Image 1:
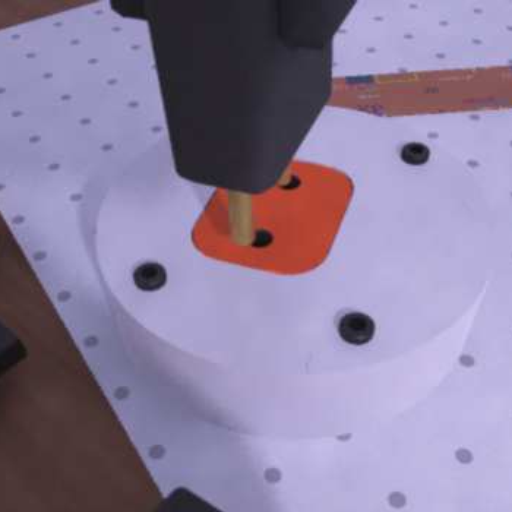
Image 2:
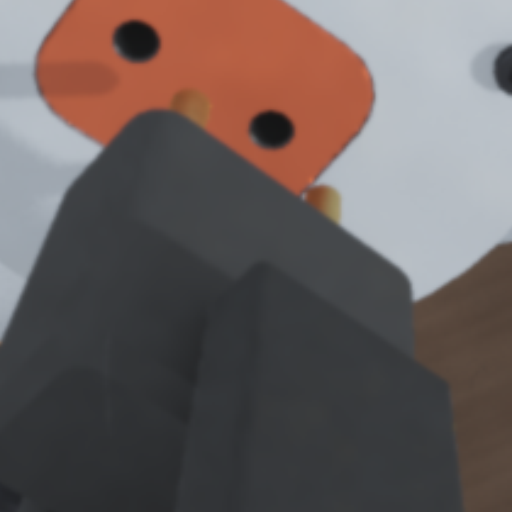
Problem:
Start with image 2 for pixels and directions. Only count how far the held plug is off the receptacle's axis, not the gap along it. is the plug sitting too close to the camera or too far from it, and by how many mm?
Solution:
too far from the camera, 3.4 mm

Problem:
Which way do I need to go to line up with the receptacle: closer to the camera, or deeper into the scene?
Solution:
Closer to the camera.

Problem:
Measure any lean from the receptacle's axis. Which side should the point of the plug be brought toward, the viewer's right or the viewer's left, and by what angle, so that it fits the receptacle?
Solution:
The viewer's left, 2°

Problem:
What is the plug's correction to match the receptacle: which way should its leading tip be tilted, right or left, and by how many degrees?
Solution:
Left, 2 degrees

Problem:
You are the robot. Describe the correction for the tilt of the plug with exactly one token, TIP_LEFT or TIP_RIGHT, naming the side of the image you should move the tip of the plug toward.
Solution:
TIP_LEFT

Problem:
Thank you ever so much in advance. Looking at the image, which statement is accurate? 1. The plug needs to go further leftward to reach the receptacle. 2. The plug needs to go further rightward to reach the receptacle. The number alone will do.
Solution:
1

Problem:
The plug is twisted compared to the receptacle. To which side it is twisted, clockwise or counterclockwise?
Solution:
Clockwise

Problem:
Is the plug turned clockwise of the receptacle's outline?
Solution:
Yes.

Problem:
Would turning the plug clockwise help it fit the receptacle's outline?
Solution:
No.

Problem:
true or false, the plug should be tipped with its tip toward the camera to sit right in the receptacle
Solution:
false
